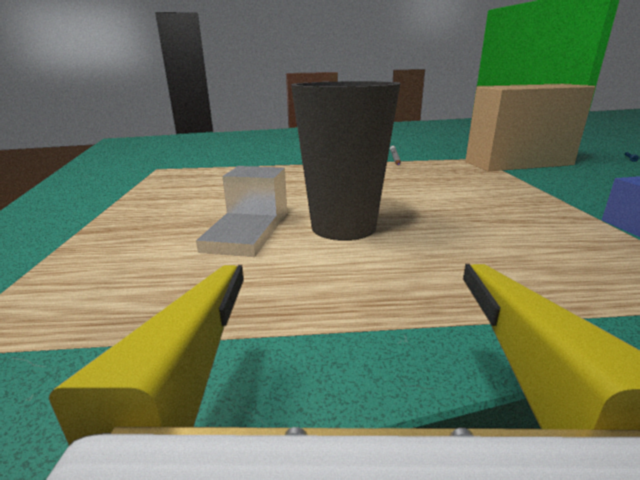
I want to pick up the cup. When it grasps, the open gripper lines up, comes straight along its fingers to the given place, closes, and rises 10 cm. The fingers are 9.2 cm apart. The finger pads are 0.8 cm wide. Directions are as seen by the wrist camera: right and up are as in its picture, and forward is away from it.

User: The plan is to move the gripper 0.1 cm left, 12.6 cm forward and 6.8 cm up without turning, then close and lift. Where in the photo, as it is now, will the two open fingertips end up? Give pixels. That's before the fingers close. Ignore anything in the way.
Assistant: (276, 167) and (398, 166)

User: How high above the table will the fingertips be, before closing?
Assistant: 5.2 cm

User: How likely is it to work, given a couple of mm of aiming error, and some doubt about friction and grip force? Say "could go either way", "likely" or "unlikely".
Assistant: likely

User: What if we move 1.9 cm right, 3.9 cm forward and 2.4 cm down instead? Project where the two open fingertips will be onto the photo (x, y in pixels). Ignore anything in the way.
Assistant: (294, 311) and (471, 311)

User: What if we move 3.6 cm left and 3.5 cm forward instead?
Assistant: (188, 266) and (367, 265)
